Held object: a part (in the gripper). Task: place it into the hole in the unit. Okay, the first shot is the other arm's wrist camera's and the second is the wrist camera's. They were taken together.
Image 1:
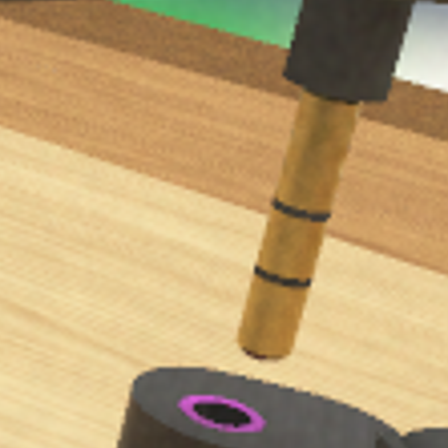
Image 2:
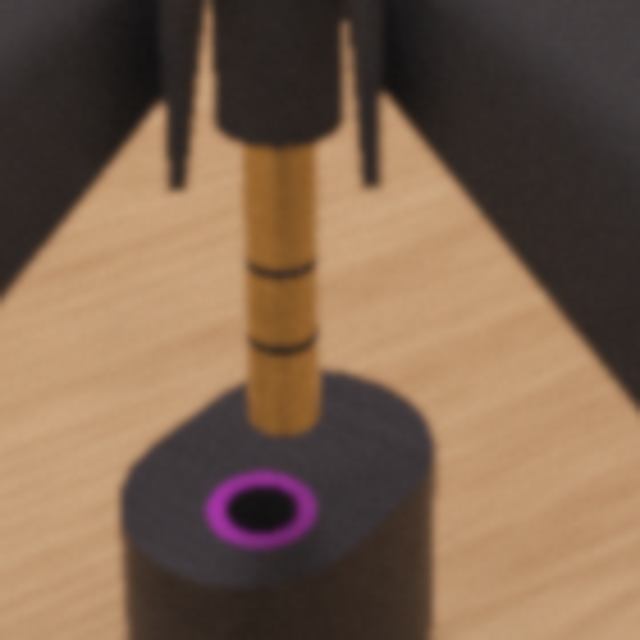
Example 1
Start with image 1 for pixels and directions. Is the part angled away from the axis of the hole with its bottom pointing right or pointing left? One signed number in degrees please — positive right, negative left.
0.0
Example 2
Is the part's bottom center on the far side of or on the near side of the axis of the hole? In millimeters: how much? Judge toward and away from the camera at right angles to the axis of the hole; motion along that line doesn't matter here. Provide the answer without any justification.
Near side, 0.7 mm
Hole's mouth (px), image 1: (222, 414)
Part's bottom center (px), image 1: (261, 354)
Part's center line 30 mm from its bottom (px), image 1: (334, 86)
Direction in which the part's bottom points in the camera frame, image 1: [-0.19, 0.88, 0.43]
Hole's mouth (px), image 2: (261, 509)
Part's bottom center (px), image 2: (283, 421)
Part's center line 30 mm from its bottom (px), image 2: (278, 118)
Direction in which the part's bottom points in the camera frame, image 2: [0.01, 0.95, 0.32]
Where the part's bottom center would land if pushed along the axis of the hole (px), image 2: (285, 498)
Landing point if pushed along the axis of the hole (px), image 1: (243, 421)
